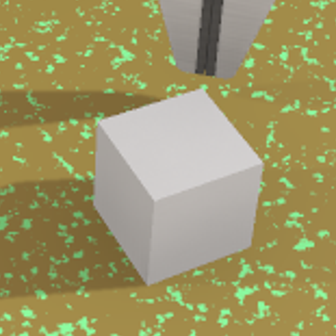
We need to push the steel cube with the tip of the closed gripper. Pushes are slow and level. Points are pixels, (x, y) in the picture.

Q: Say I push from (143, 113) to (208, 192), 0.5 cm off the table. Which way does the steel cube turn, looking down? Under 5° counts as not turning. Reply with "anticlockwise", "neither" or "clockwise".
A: clockwise

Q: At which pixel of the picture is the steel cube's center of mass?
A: (175, 185)
